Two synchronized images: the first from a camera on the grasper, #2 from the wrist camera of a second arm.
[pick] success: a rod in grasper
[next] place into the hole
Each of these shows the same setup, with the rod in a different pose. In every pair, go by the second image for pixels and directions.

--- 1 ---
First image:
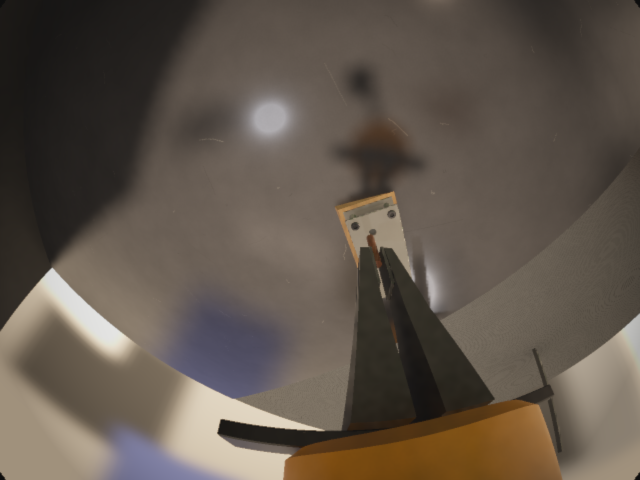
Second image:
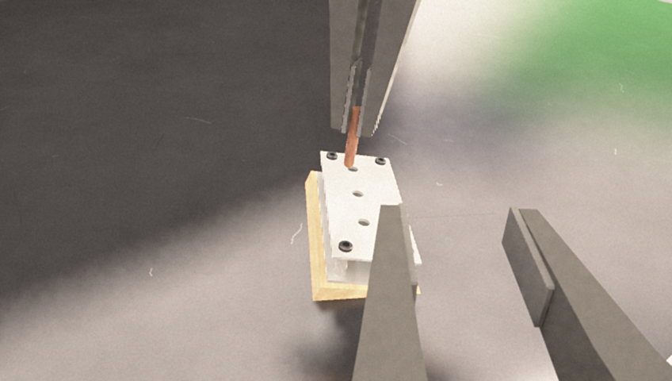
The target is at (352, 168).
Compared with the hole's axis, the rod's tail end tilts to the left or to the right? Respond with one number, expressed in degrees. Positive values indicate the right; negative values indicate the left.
-2
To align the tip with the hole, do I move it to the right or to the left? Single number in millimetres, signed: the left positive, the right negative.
-2.5
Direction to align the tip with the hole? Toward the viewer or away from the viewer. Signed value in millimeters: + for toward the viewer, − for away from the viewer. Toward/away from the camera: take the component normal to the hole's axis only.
-1.7

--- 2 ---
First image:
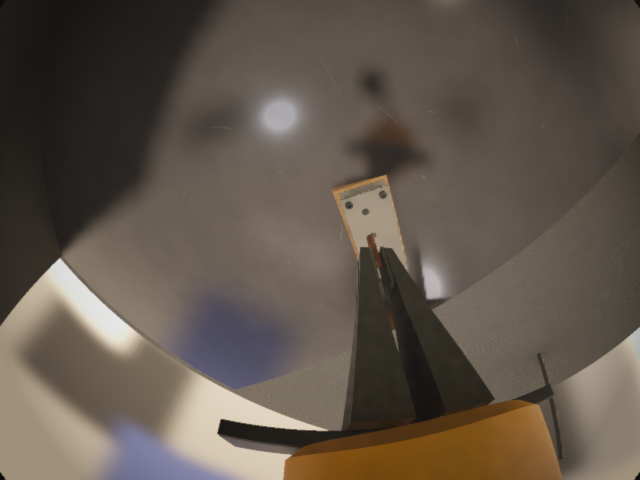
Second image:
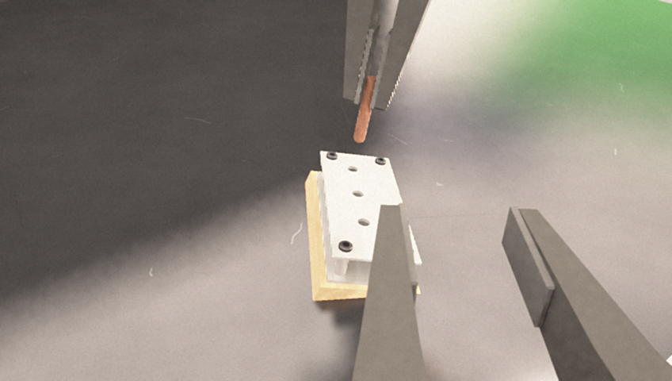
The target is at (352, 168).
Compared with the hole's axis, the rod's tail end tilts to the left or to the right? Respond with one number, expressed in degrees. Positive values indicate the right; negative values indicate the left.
0
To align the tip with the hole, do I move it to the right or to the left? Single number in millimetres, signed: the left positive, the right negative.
-0.2
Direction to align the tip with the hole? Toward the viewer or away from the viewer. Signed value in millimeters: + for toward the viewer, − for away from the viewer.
-8.8

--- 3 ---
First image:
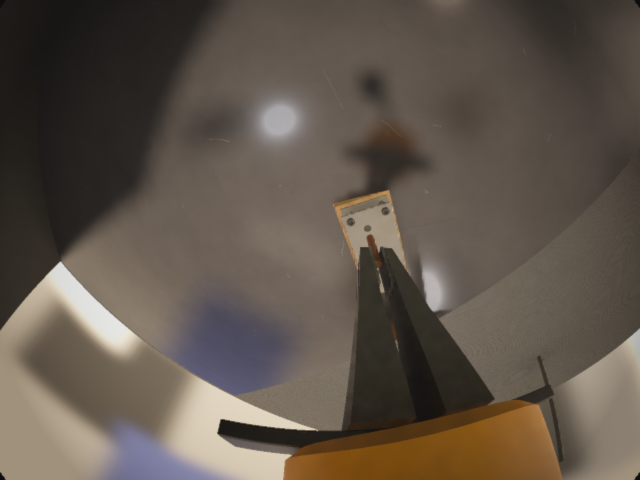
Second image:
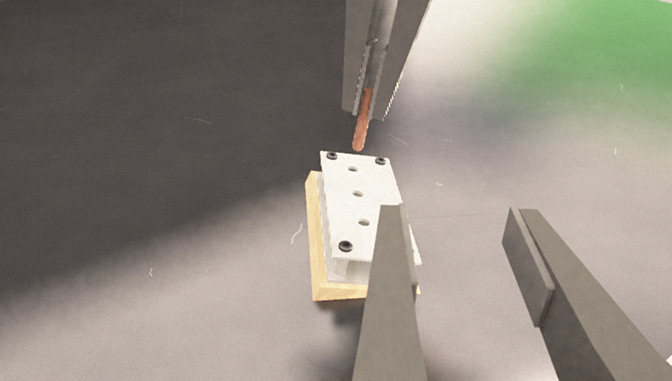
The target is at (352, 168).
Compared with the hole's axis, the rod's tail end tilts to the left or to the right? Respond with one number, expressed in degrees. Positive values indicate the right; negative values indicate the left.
0
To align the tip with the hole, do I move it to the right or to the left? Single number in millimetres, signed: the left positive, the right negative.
-0.1
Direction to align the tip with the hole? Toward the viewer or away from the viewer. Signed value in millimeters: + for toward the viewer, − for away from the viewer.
0.0

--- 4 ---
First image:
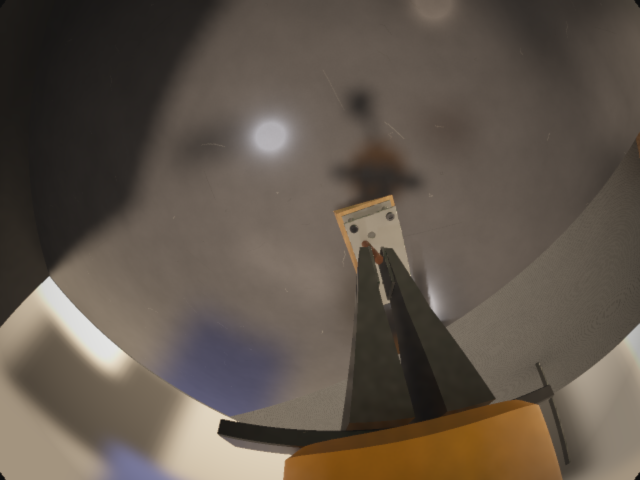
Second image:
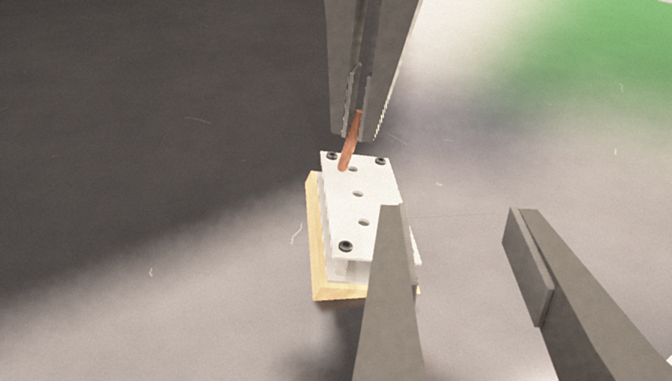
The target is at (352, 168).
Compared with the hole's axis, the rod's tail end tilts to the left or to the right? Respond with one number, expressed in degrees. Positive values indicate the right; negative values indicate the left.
+6
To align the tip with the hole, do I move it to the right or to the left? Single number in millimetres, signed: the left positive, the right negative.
-5.5
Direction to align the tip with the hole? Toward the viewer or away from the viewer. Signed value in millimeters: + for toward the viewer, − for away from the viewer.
-5.0
